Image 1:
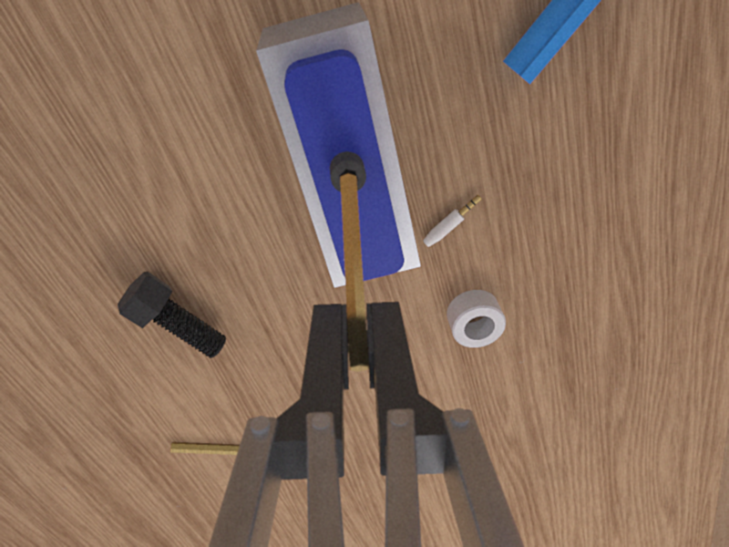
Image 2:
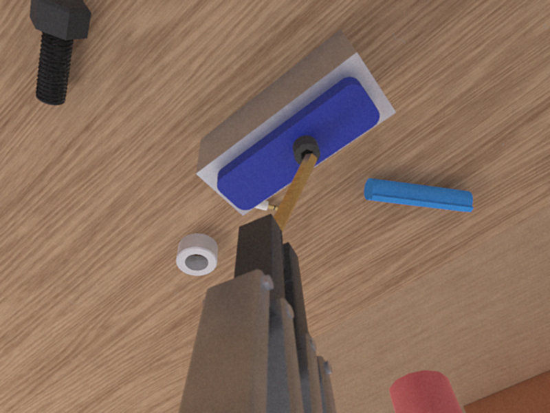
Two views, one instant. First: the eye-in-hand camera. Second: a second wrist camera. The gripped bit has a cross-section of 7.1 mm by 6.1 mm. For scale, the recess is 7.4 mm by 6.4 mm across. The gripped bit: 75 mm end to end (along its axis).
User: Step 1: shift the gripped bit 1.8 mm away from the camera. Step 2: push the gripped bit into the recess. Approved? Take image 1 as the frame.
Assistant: No. Tilt the gripped bit's rear end 5° right and 28° towards the camera, pivoting on its leading end. Roll it 12° counterclockwise, as seen from its rear end. Then make that move, and slide it straight in.
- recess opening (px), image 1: [348, 177]
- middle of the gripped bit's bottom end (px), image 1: [348, 178]
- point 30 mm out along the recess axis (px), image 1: [354, 214]
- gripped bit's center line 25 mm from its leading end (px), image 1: [351, 234]
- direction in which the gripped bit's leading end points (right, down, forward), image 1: [-0.06, -0.88, 0.46]
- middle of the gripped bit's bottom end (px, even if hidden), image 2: [311, 158]
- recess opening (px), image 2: [307, 155]
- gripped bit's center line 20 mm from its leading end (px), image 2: [298, 183]
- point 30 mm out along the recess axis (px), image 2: [315, 187]
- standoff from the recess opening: 4.5 mm
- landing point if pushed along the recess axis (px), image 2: [310, 153]
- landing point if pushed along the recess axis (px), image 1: [347, 173]
